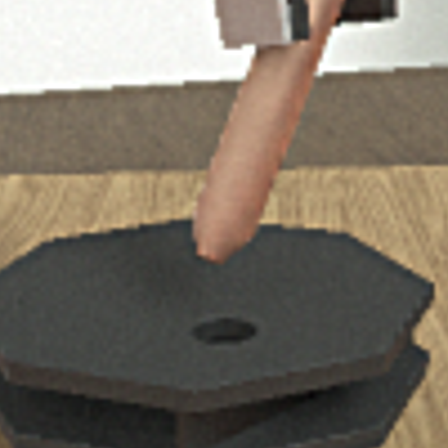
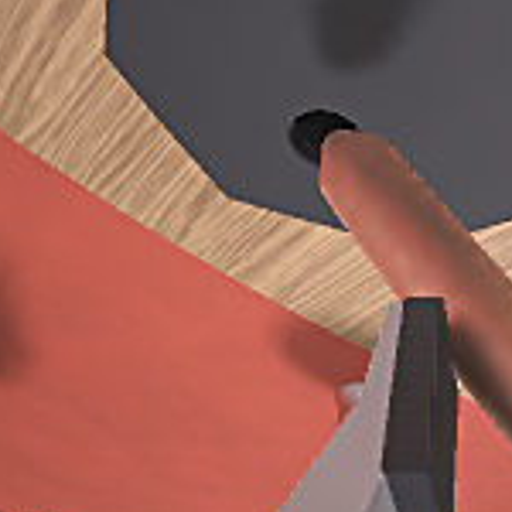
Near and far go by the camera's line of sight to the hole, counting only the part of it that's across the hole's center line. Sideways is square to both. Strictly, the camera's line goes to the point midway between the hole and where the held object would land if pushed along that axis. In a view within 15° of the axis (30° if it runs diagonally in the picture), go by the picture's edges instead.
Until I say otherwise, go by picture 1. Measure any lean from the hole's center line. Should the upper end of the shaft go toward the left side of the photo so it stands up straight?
Yes

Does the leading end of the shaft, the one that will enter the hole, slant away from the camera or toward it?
toward

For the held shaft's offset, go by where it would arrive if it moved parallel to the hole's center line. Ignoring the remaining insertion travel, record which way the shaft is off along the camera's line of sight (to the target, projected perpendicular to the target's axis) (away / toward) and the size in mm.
Away, 13.5 mm

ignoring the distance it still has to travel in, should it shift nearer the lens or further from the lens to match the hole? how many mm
nearer the lens, 13.5 mm

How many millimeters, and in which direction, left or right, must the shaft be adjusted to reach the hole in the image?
3.3 mm, right
